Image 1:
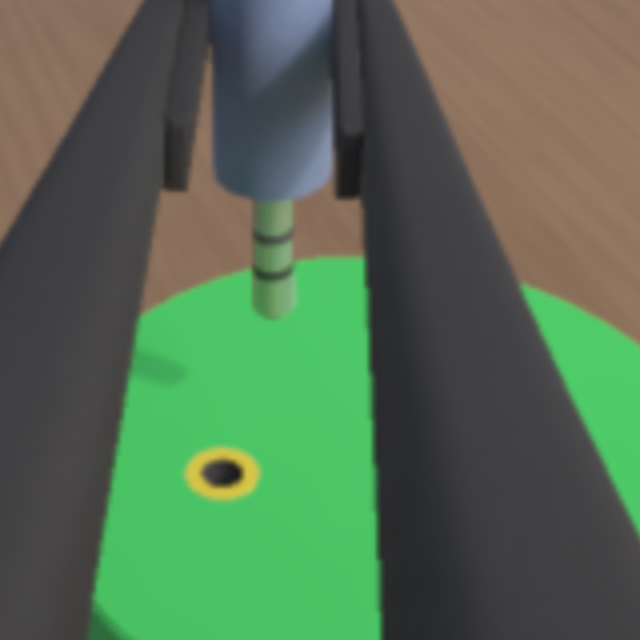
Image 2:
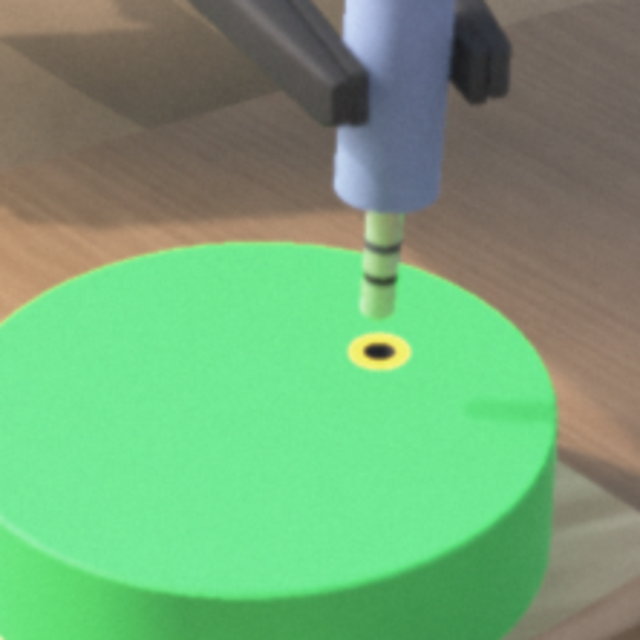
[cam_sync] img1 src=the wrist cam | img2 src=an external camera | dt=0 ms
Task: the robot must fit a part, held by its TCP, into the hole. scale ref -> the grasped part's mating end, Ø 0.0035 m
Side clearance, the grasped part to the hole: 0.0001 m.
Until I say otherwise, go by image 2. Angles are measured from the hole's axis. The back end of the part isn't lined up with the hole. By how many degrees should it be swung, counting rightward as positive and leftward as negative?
-2.7°
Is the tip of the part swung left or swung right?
It's swung left.
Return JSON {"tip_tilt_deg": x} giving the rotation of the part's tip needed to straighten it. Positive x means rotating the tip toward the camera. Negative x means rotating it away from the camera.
{"tip_tilt_deg": -2.4}
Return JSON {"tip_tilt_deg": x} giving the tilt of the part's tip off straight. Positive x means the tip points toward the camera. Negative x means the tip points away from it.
{"tip_tilt_deg": 2.4}
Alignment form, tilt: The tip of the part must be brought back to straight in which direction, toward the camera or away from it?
The tip must be brought back 2.4° away from the camera.
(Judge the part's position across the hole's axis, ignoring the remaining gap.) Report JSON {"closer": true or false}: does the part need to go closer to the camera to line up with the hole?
{"closer": false}
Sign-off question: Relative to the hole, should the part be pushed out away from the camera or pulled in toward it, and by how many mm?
Out away from the camera, 8.7 mm
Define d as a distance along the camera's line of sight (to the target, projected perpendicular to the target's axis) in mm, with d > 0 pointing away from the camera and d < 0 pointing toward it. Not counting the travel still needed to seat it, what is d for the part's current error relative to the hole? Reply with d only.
-8.7
